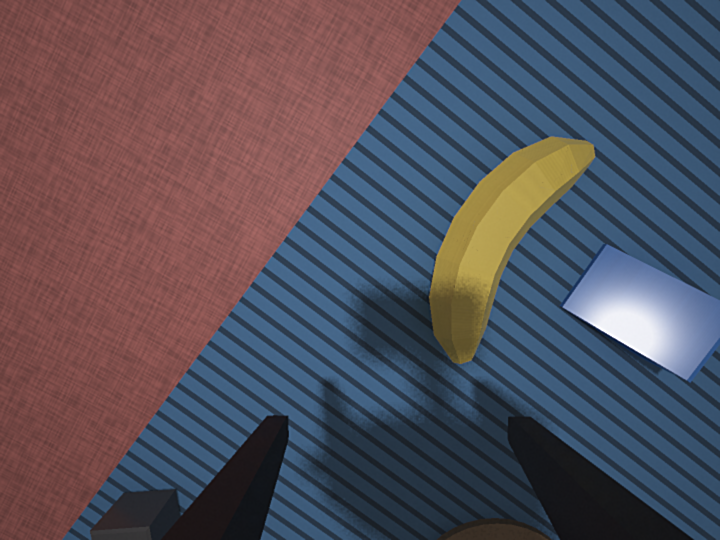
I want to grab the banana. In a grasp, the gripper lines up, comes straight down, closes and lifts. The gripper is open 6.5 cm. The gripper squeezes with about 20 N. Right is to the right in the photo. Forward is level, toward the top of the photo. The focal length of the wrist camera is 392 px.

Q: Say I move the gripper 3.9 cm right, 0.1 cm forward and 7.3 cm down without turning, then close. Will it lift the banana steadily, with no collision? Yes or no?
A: No
